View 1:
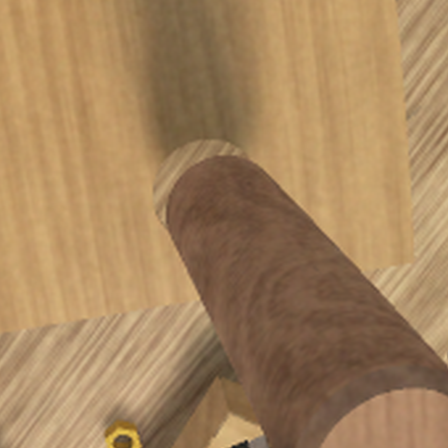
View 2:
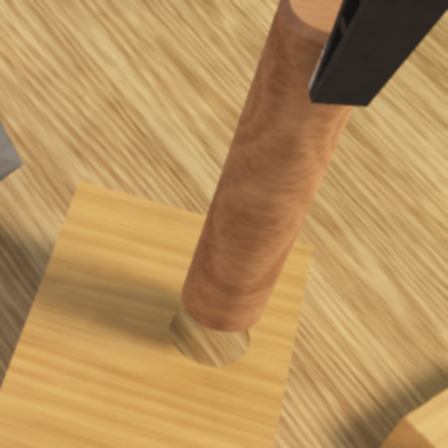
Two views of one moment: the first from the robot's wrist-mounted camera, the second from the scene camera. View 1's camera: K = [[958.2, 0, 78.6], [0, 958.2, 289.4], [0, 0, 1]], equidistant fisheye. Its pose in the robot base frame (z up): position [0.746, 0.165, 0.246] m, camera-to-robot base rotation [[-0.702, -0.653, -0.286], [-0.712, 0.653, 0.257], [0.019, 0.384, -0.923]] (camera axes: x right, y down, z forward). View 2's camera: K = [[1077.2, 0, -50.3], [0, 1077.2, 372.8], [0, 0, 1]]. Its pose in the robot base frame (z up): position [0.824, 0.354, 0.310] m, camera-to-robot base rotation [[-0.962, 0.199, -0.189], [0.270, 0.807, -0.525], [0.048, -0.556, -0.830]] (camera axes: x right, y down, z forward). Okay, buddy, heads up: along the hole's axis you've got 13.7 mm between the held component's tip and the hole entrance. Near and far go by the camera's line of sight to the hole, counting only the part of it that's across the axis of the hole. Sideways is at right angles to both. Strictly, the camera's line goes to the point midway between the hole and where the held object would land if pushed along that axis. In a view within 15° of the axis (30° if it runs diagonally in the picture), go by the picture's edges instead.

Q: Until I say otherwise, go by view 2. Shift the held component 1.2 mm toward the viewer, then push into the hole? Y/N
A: No. Swing the held component's rear end 2 deg toward the viewer, pivoting on its tip. Then make that move, and push it straight in.
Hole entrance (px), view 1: (207, 193)
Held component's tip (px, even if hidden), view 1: (221, 209)
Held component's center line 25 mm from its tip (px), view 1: (247, 246)
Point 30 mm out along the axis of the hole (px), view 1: (228, 236)
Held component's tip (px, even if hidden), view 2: (220, 304)
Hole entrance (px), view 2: (209, 333)
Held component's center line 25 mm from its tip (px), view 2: (242, 248)
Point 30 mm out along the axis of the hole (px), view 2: (234, 274)
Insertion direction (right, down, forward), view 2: [-0.05, 0.56, 0.83]
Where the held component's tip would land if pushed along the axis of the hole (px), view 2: (209, 330)
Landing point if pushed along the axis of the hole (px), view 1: (212, 191)
